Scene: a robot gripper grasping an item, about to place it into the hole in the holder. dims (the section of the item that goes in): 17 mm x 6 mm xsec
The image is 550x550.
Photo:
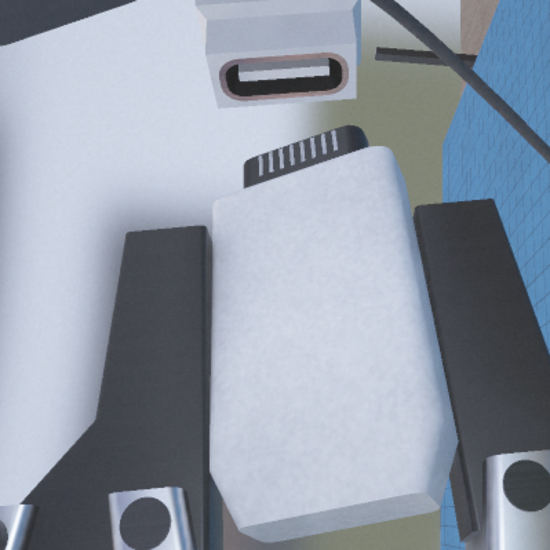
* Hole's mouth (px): (284, 77)
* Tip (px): (305, 155)
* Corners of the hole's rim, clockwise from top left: (222, 65), (341, 56), (342, 89), (229, 97)
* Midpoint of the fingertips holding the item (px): (312, 235)
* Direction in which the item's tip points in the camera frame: [-0.09, -0.81, 0.58]
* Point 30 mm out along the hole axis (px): (292, 243)
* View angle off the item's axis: 45.6°
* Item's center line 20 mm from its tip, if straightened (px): (313, 286)
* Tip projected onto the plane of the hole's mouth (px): (299, 61)
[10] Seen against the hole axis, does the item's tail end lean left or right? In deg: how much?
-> 1.1° right
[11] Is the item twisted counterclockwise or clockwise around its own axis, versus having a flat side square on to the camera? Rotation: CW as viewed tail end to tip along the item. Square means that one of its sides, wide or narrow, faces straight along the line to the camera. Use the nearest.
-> Counterclockwise
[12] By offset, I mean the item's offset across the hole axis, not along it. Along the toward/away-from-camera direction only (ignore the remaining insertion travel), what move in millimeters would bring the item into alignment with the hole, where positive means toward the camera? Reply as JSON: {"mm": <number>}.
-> {"mm": -3}
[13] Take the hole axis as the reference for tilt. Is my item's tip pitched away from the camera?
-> Yes.
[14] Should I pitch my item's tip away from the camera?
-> No.
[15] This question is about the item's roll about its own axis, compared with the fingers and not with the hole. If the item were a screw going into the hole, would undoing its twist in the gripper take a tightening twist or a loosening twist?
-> It would take a tightening twist of 18.8 degrees.
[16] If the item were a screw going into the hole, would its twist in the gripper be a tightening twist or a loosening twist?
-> It would be a loosening twist of 18.8 degrees.
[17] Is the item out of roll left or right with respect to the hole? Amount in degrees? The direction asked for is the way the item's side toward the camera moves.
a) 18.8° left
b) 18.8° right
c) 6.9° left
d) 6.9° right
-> a
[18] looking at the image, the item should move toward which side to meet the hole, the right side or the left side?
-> the left side
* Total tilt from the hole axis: 3.7°
